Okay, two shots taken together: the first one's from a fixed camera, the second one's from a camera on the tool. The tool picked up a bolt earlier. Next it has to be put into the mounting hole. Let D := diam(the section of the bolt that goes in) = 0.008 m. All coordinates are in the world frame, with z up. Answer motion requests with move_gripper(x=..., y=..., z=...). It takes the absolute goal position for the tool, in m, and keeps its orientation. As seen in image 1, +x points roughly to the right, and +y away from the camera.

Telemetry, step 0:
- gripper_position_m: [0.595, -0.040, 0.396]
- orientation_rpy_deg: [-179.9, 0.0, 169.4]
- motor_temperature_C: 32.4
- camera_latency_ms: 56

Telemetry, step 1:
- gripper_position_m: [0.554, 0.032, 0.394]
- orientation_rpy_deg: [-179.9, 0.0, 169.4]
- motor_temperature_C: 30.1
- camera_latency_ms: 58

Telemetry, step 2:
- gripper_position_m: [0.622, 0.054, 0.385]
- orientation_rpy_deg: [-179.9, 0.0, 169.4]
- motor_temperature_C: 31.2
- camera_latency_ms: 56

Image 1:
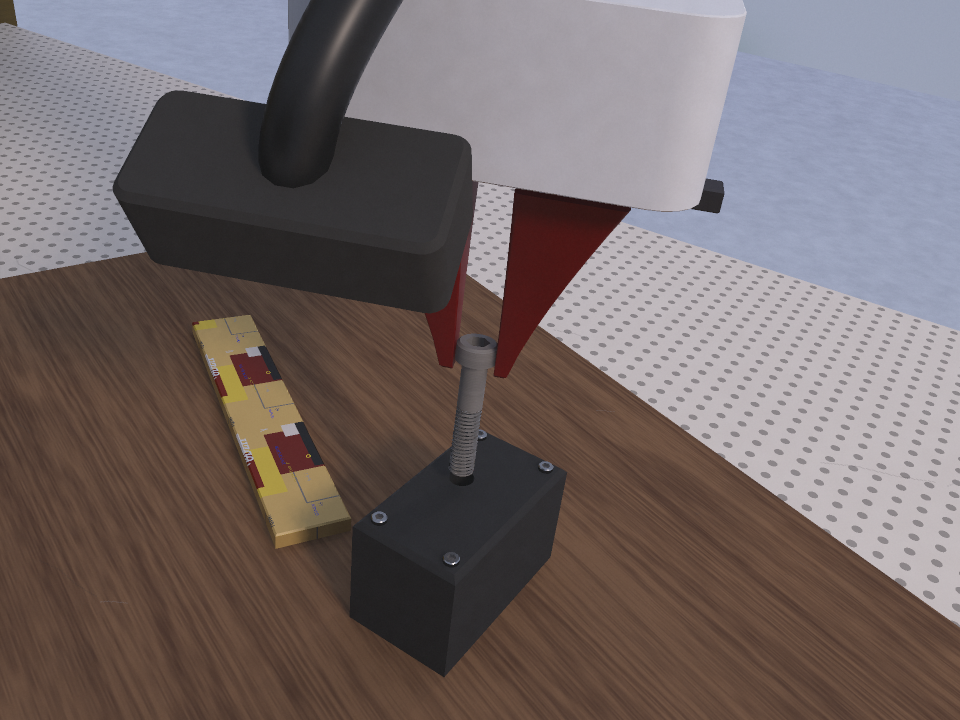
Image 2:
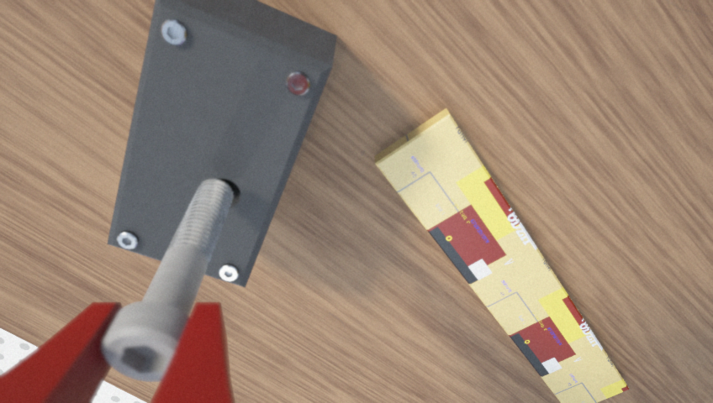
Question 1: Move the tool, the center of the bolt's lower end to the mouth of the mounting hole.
move_gripper(x=0.623, y=0.057, z=0.379)
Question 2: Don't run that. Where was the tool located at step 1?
[0.554, 0.032, 0.394]
